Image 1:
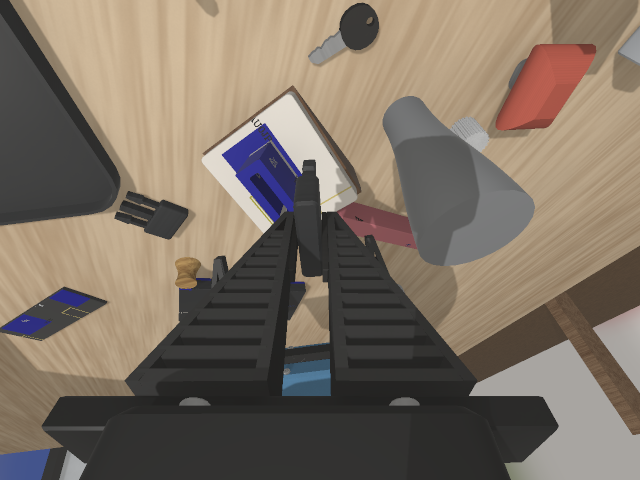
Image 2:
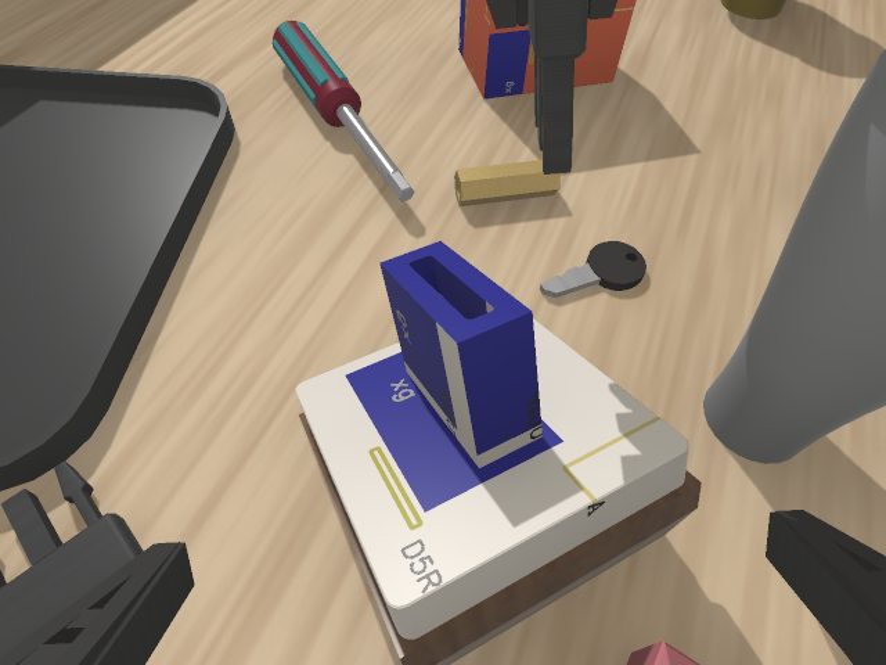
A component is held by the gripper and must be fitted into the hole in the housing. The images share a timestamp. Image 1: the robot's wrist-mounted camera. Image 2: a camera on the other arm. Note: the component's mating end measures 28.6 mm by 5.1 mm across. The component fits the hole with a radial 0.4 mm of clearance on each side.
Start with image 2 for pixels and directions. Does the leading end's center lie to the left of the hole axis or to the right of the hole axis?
right

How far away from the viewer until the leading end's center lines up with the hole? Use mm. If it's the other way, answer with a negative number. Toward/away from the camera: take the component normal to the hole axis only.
-13

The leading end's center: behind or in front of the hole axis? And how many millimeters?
13 mm behind

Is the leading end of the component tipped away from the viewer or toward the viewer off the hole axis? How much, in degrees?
5° away

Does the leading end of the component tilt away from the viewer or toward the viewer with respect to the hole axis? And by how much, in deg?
5° away

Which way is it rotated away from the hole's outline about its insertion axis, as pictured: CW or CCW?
CW

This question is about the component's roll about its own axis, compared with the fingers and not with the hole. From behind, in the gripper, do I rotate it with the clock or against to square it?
with
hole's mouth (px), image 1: x=271, y=197
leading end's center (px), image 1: x=311, y=187
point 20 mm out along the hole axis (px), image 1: x=264, y=216
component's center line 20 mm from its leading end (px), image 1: x=310, y=212
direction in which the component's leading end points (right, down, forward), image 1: [0.00, -0.61, 0.79]
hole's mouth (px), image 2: x=447, y=284
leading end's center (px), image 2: x=551, y=145
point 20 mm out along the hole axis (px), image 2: x=431, y=193
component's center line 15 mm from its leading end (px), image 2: x=552, y=66
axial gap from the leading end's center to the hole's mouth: 21 mm
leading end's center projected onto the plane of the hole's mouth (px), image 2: x=556, y=241
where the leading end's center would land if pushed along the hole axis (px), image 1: x=314, y=170

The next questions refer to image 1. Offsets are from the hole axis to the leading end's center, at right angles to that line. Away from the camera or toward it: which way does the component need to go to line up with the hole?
away
